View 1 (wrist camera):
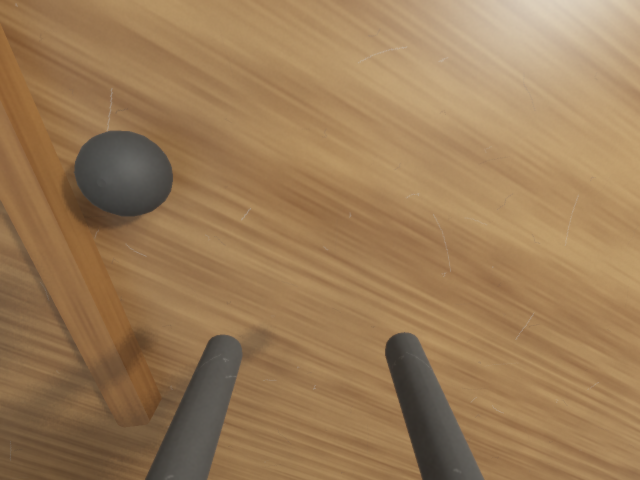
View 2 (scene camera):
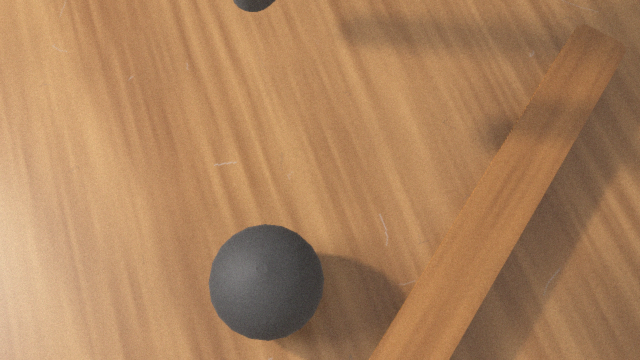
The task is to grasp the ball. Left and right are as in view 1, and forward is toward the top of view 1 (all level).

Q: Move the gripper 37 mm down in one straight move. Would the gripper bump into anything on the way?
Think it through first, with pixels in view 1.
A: Path of the gripper's tip: (313, 347) to (313, 291)
Height above the table: 64 mm to 27 mm
Nothing is in the way.
Answer: No
